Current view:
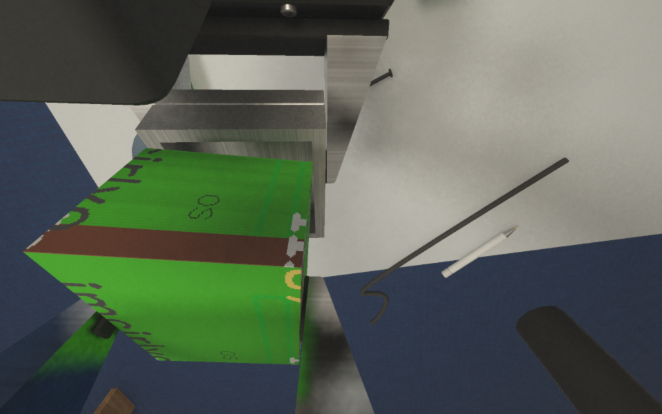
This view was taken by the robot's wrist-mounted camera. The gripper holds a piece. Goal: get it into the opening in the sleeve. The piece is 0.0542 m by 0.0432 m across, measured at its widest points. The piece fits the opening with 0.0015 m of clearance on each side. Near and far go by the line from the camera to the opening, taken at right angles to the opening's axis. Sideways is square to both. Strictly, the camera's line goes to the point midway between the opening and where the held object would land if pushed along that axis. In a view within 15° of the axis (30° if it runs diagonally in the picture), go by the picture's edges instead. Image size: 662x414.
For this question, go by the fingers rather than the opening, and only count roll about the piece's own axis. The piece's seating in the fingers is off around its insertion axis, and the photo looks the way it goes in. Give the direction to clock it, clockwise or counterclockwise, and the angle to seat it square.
counterclockwise, 4°
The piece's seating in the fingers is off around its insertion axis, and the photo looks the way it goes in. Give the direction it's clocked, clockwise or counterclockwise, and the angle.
clockwise, 4°
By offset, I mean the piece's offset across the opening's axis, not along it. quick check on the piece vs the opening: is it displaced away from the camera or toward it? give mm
toward the camera, 6.5 mm
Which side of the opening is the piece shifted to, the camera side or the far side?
The camera side, 6.5 mm.
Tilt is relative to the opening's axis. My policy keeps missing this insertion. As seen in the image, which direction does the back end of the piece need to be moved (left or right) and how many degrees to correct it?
Right, 7 degrees
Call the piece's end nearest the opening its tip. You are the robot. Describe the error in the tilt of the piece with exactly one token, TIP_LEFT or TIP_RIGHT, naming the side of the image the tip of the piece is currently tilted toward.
TIP_RIGHT
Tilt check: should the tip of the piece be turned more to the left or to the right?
left
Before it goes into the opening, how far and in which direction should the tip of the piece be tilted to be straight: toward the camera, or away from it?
10° toward the camera
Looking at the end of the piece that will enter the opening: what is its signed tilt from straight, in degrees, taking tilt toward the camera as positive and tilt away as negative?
-10°
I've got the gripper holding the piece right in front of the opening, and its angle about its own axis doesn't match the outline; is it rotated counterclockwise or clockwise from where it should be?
It's rotated 4° clockwise from where it should be.
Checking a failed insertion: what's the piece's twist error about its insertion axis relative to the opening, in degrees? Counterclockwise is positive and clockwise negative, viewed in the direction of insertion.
-4°
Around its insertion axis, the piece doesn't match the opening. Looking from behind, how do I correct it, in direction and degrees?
Counter-clockwise by 4°
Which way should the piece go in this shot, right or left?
It should go right.
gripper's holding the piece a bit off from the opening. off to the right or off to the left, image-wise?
to the left
